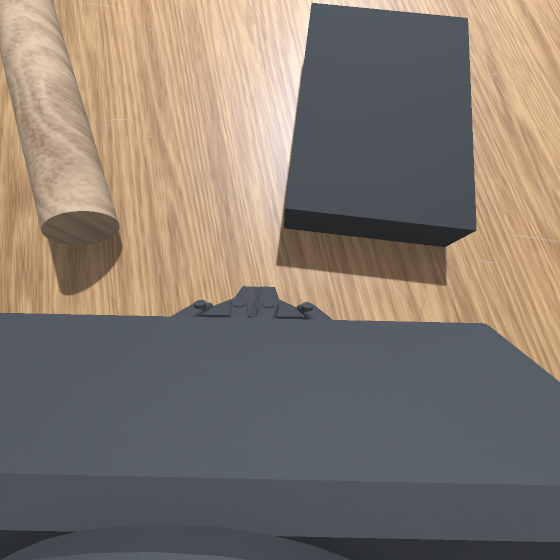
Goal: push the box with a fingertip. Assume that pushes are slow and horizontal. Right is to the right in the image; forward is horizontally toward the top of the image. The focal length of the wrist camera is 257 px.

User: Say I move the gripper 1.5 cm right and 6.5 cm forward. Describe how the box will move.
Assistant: It slides, and turns clockwise by about 10° (seen from above).
